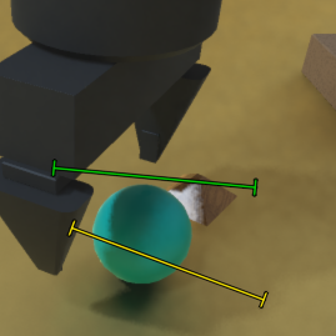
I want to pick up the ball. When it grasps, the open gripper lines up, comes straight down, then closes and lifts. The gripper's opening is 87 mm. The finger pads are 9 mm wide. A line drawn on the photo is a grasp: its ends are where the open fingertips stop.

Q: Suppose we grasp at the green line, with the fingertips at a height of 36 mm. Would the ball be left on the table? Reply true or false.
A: true
